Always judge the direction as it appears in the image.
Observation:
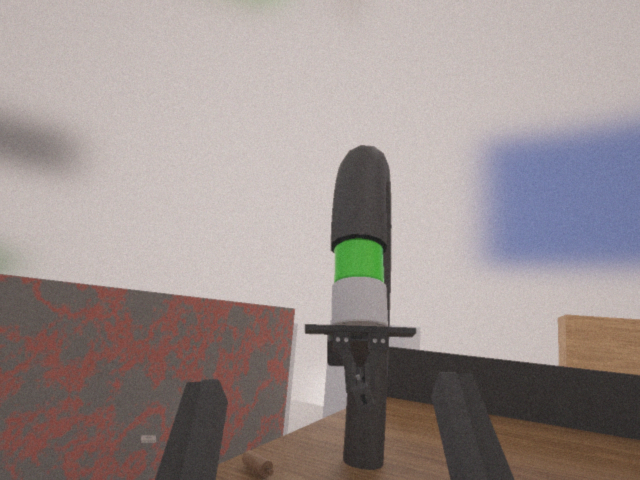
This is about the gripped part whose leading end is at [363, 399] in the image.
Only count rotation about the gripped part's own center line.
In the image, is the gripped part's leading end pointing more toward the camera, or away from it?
Toward
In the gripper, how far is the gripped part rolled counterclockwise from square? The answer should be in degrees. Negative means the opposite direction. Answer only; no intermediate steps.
22
